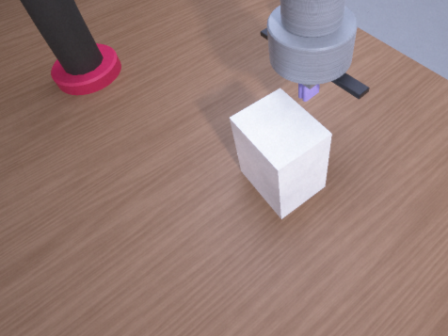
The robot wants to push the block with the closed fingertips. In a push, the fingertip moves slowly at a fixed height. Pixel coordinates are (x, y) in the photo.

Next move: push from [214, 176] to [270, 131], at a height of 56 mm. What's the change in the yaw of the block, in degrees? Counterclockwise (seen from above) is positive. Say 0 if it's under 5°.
-25
